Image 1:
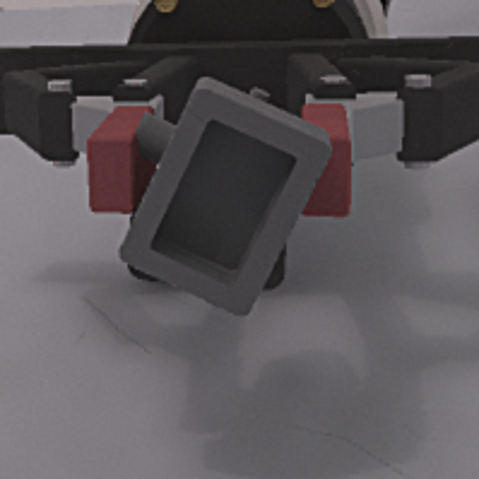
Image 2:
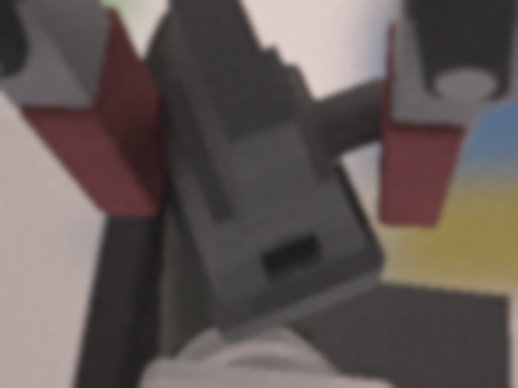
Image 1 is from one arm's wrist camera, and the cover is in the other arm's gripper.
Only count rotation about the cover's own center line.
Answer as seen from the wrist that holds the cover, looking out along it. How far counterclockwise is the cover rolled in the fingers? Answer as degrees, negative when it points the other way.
26

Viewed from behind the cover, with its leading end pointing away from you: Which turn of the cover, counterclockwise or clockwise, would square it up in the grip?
clockwise

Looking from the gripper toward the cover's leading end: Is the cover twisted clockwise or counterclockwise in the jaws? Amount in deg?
26° counterclockwise

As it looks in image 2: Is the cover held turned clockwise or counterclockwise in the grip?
counterclockwise
